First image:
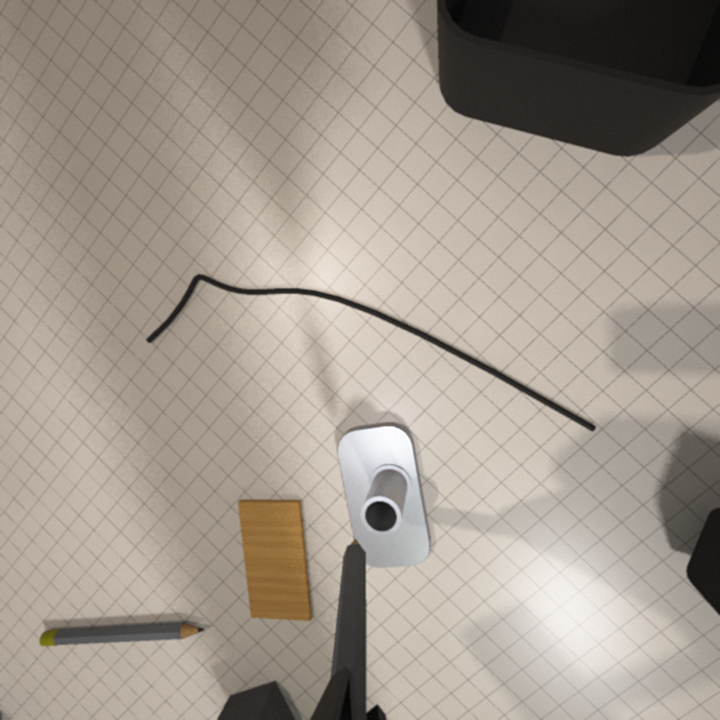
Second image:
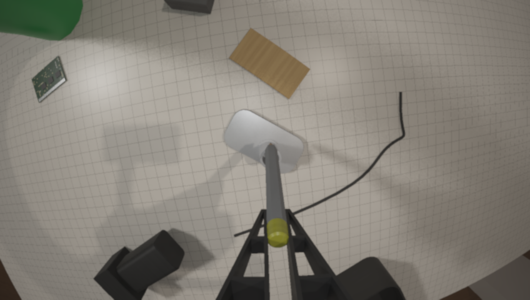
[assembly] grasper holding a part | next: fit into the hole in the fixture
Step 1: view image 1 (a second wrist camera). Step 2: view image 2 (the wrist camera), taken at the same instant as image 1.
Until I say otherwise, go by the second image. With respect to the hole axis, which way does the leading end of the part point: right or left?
right
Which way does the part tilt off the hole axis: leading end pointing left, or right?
right
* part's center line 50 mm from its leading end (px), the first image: (352, 604)
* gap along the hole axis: 6 mm
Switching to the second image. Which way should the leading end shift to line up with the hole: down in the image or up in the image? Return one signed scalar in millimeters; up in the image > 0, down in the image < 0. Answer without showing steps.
-14
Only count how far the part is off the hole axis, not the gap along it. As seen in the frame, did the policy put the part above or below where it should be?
Above
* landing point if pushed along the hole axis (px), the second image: (270, 142)
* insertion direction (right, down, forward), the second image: [-0.05, -0.18, 0.98]
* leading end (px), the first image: (355, 540)
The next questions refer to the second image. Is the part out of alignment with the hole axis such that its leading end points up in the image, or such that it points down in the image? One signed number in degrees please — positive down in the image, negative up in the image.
-11.4
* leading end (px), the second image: (270, 143)
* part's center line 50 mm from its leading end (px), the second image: (272, 170)
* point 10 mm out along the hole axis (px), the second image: (271, 161)
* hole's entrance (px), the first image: (380, 516)
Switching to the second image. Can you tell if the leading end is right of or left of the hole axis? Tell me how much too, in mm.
left, 1 mm
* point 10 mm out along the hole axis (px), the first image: (377, 527)
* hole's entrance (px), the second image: (270, 158)
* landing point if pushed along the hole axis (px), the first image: (357, 533)
